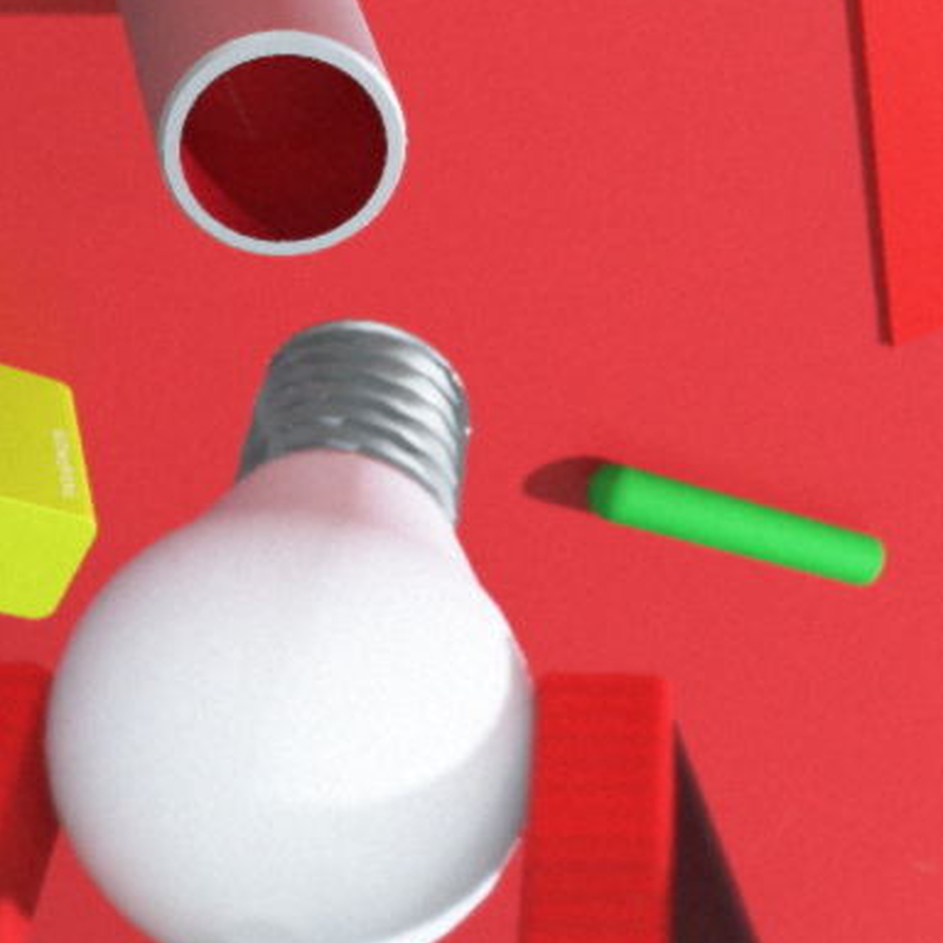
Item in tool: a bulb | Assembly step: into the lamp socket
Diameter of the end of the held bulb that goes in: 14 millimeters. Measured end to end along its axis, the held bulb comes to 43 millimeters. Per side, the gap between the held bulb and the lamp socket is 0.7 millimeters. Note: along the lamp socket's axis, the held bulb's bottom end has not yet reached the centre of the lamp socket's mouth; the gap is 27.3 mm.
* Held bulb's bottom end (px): (367, 401)
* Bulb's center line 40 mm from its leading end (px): (271, 893)
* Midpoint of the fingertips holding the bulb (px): (304, 712)
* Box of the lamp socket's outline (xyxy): [179, 54, 387, 242]
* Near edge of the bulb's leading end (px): (342, 314)
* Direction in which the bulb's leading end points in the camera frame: [0.00, -0.78, 0.63]
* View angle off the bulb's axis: 38 degrees
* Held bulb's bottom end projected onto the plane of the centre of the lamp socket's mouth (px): (287, 162)
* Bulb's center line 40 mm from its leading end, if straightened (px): (532, 898)
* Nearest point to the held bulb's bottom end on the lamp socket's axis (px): (365, 392)

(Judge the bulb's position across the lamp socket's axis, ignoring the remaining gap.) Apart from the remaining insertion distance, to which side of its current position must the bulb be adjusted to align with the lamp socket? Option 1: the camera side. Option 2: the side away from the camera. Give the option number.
1

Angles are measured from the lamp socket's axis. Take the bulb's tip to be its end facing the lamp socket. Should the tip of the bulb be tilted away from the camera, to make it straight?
No

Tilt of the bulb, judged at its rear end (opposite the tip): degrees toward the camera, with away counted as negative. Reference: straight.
8°
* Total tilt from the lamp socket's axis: 19 degrees
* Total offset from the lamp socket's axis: 0.1 cm
